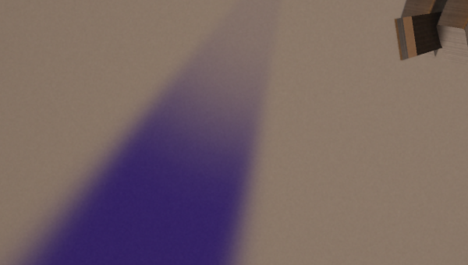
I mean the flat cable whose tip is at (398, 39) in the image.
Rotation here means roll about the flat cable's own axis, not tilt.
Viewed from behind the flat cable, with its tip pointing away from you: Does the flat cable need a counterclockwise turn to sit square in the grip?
Yes
